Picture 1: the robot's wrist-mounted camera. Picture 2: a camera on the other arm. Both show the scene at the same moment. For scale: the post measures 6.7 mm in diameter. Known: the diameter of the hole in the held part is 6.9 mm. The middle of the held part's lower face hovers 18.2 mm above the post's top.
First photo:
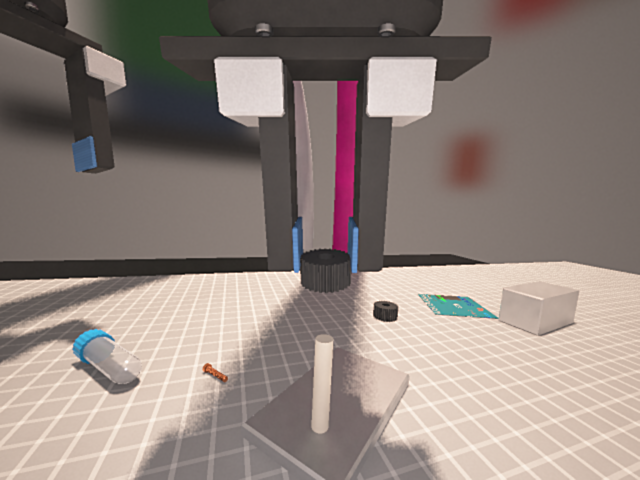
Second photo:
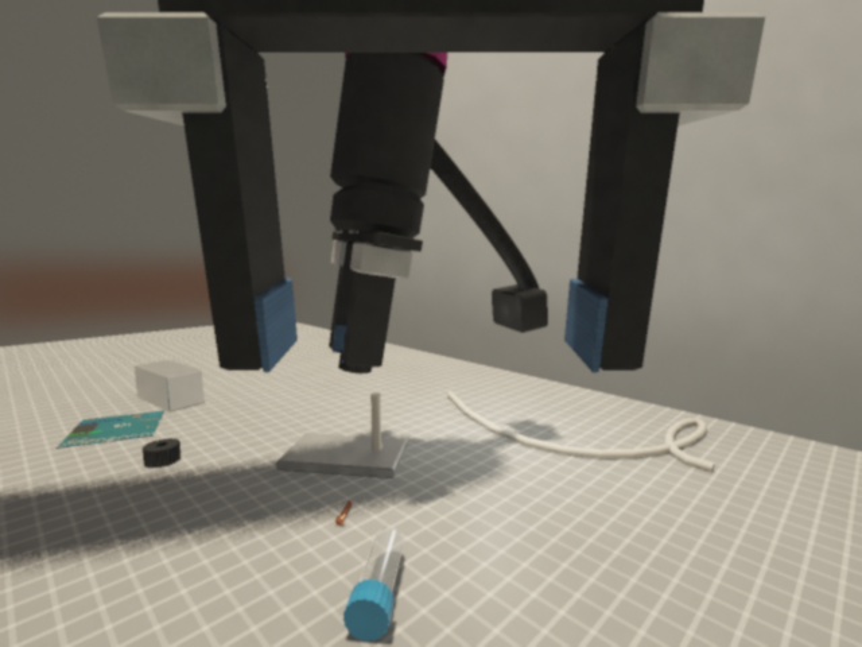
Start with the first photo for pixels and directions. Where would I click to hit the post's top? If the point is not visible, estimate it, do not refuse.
(324, 338)

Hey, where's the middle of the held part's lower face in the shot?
(325, 281)

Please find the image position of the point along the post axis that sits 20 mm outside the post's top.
(327, 287)

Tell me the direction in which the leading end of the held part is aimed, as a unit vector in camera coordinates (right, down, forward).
[0.00, 0.96, 0.29]

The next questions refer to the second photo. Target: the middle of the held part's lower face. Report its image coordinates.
(354, 369)

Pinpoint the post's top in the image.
(375, 394)

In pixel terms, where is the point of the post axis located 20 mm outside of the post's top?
(375, 364)

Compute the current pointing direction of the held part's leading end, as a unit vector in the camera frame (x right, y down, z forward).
[-0.16, 0.98, 0.13]

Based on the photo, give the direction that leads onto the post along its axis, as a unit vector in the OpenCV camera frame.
[-0.01, 0.99, 0.15]

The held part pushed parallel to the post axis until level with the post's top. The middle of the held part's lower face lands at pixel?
(355, 397)

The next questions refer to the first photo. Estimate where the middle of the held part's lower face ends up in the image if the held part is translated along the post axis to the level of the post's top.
(323, 322)

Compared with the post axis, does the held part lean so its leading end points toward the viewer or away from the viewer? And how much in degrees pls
8.7 deg away

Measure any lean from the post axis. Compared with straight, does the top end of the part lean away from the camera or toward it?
toward

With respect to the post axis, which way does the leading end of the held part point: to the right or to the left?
Right

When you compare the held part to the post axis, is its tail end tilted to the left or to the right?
Left

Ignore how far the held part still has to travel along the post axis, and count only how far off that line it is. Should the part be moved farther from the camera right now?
No

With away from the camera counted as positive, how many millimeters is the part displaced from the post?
13.6 mm
